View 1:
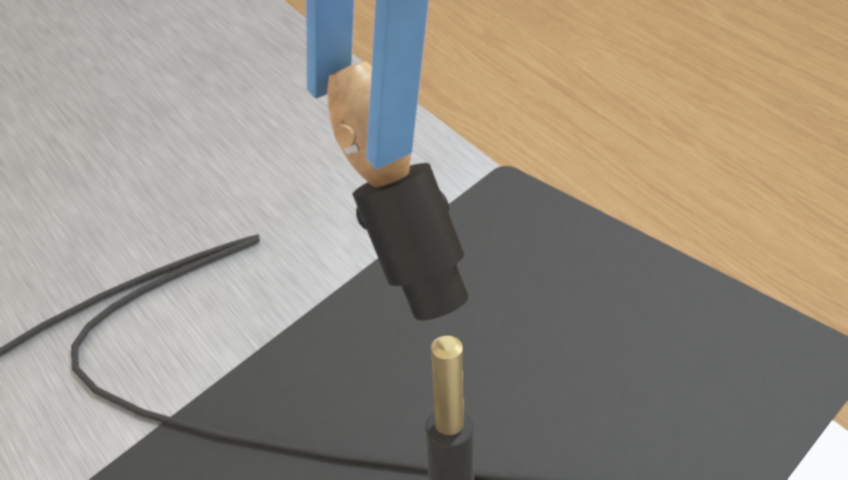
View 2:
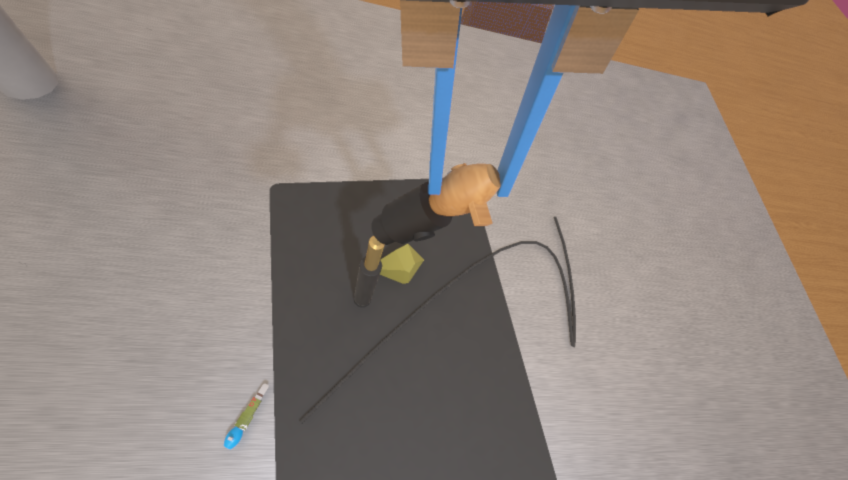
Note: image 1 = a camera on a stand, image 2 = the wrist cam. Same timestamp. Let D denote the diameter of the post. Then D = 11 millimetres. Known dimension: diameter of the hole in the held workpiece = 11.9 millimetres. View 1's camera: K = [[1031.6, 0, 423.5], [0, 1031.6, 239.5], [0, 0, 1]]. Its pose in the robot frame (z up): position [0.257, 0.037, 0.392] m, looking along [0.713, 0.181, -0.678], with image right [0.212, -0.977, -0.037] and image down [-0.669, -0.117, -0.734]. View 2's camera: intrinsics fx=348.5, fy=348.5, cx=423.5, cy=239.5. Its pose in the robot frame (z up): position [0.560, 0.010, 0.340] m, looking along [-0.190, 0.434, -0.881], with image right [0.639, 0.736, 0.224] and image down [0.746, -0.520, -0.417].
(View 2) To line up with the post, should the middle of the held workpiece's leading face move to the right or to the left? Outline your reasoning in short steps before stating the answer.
Lower end at (383, 230), post at (377, 241)
Gap along the axis ≈ 17.2 mm
Pushed straight on, it lands at (380, 241)
Its miss has a component of 2.9 px to the right
Scale that way ≈ 1.44 px/mm
Offset = 2.9 / 1.44 = 2.0 mm
Answer: Left
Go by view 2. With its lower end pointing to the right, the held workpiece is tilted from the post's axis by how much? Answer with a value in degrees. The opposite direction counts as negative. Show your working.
Lower end at (383, 230)
50 mm back along its center line: (439, 202)
If it were straight, that would be at (394, 188)
The difference has a component of 48.2 px to the right
At about 1.82 px/mm, that's 48.2 / 1.82 = 26.5 mm
Its upper end leans asin(26.5 / 50) = 32° that way, so its lower end points to the left
Answer: -32
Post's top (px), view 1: (446, 343)
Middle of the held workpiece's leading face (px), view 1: (441, 306)
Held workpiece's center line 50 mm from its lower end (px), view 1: (388, 172)
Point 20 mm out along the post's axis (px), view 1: (445, 304)
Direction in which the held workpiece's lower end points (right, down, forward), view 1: [0.35, 0.90, 0.24]
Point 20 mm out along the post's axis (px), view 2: (380, 228)
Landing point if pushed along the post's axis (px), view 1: (442, 340)
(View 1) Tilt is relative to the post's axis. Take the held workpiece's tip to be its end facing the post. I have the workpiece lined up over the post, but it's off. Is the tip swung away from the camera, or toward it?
Toward the camera.
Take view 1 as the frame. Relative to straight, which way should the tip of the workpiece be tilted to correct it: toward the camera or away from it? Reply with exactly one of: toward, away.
away
